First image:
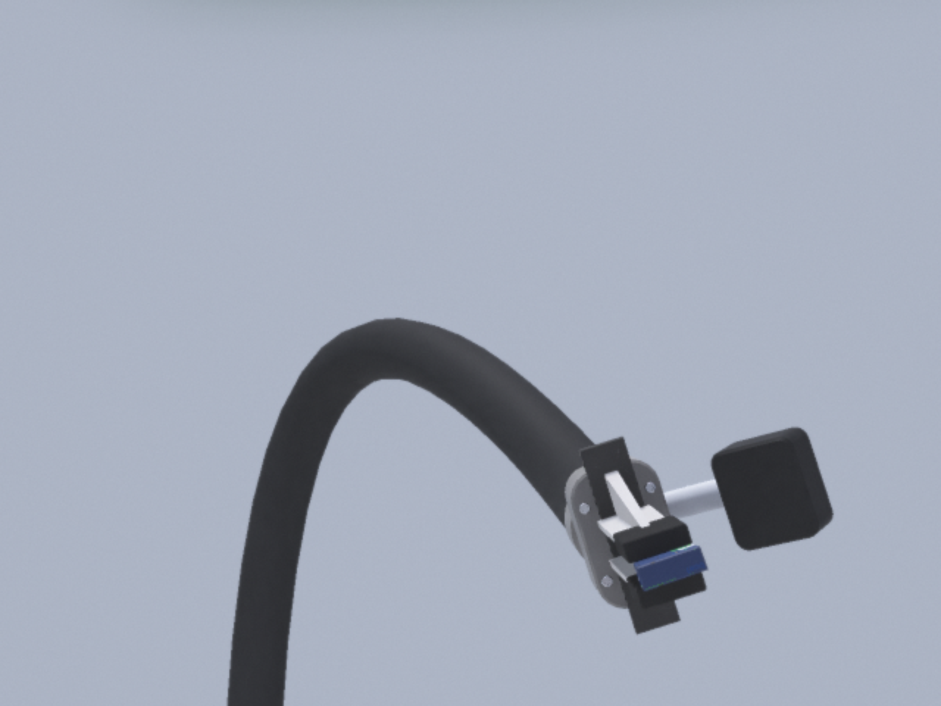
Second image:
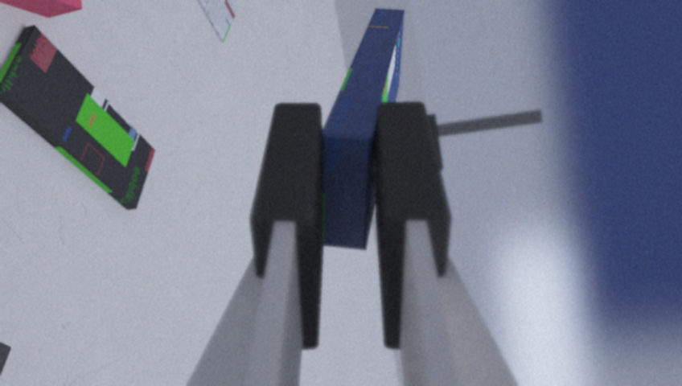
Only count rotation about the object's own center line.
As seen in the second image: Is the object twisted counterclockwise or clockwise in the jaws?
clockwise

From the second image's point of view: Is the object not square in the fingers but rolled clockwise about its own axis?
yes

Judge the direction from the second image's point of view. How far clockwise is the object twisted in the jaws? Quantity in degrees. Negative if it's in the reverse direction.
+2

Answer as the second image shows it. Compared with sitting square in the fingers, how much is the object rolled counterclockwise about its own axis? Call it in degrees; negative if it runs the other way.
-2
